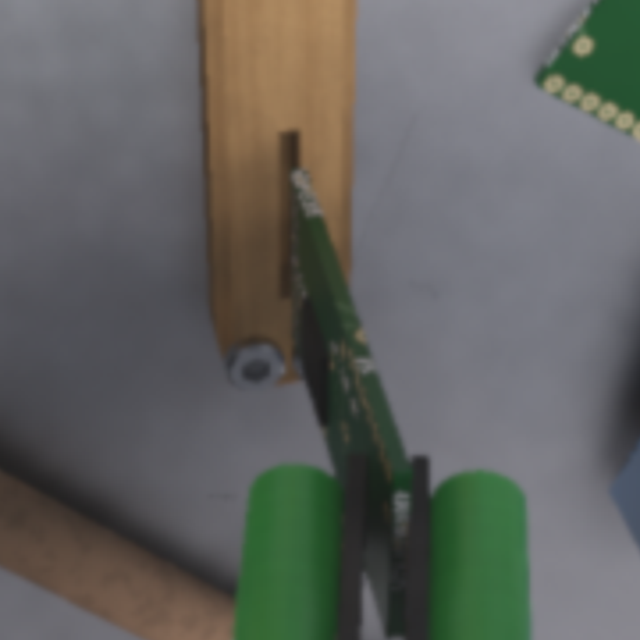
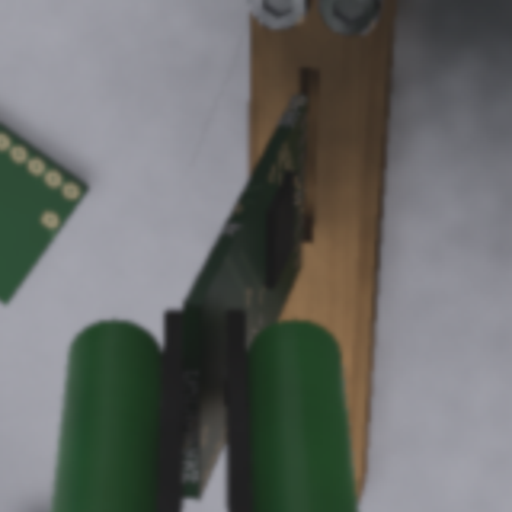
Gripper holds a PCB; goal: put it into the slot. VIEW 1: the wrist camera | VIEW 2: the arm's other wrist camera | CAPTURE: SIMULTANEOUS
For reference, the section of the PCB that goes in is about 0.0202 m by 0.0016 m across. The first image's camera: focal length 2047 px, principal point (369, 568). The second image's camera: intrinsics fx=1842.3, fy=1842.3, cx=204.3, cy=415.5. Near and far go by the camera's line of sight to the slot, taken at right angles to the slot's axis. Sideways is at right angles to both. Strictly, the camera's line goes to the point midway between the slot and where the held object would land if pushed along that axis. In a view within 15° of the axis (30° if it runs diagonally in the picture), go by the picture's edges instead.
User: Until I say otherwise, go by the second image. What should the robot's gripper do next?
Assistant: It's lined up and straight, so slide it straight in.

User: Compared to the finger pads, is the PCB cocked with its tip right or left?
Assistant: right
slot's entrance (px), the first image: (290, 217)
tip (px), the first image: (298, 252)
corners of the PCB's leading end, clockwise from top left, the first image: (290, 168), (306, 167), (306, 330), (290, 332)
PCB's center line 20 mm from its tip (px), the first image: (339, 377)
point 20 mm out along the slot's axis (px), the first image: (328, 337)
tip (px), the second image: (298, 182)
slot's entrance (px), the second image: (306, 157)
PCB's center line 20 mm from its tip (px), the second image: (255, 271)
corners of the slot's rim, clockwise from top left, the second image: (299, 66), (320, 68), (313, 244), (293, 241)
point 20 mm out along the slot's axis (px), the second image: (267, 242)
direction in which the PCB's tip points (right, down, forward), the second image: [0.25, -0.54, 0.81]
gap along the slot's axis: 0.61 cm
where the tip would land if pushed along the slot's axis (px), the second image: (309, 158)
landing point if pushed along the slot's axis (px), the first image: (287, 217)

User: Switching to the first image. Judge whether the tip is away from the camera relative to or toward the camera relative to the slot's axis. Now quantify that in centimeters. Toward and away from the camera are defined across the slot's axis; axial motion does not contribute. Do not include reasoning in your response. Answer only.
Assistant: toward, 0.01 cm
